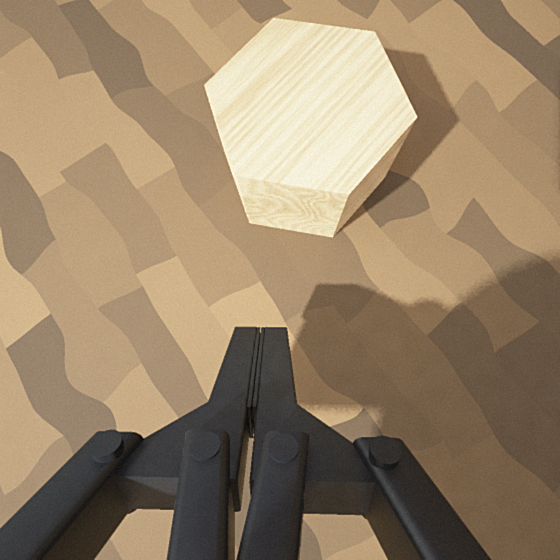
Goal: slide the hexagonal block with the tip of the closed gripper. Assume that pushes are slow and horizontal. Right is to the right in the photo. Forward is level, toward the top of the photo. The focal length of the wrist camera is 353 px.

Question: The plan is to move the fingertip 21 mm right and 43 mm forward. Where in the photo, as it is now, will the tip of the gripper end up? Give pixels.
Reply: (342, 176)

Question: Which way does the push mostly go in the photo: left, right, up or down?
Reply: up

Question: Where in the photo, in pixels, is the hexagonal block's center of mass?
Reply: (305, 137)

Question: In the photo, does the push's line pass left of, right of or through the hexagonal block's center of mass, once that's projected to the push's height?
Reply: Right of it

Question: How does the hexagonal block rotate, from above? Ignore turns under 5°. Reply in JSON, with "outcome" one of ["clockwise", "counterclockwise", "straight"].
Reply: {"outcome": "counterclockwise"}

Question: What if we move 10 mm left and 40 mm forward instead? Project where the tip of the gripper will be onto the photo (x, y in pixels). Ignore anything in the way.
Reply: (227, 189)

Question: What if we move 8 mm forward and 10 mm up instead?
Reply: (258, 302)

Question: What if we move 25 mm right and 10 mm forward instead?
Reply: (364, 301)
